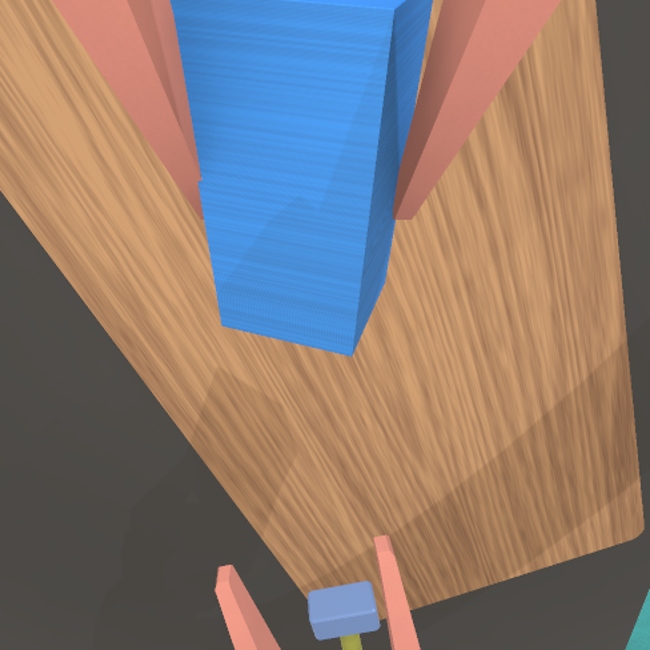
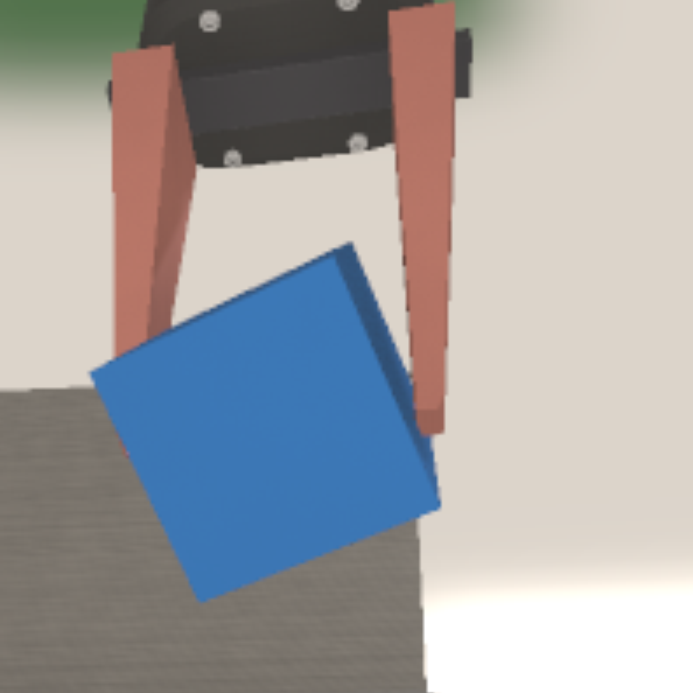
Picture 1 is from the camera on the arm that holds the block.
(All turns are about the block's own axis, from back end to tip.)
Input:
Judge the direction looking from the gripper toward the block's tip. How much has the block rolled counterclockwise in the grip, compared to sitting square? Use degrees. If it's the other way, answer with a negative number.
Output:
-19

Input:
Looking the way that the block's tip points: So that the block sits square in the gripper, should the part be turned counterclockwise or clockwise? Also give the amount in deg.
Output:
Counterclockwise, 19°

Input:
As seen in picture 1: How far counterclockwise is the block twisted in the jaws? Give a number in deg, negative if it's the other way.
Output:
-19

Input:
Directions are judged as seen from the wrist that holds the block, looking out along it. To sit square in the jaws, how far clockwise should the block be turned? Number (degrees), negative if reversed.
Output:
-19

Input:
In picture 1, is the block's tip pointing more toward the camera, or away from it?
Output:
Away
